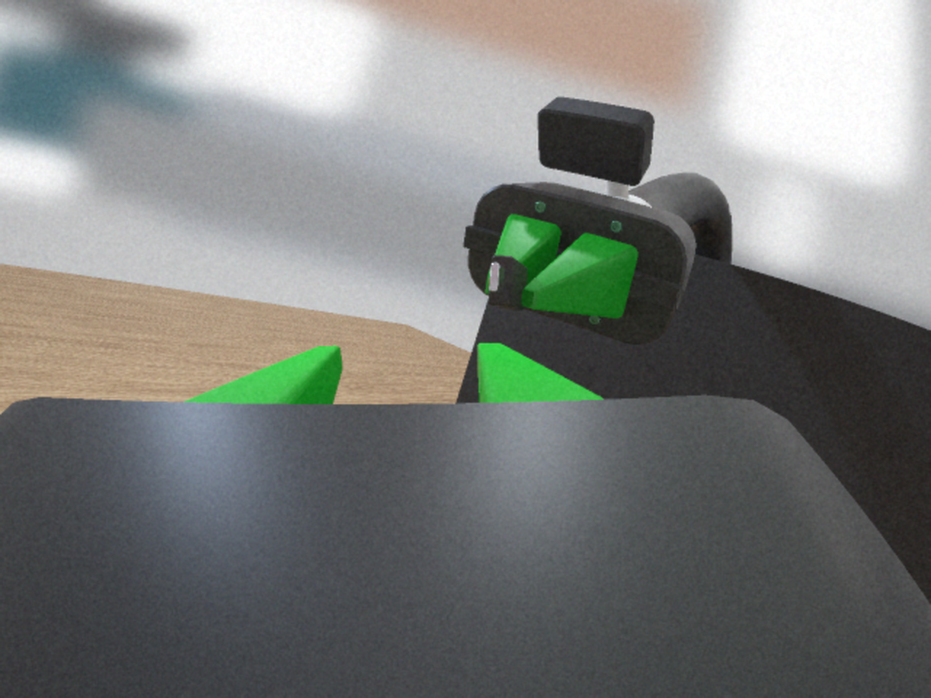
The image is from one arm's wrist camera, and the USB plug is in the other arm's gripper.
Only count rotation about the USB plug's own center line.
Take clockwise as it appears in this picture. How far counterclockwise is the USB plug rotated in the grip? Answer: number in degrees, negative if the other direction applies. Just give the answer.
13
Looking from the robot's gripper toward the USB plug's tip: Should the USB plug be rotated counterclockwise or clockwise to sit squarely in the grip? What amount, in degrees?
counterclockwise, 13°
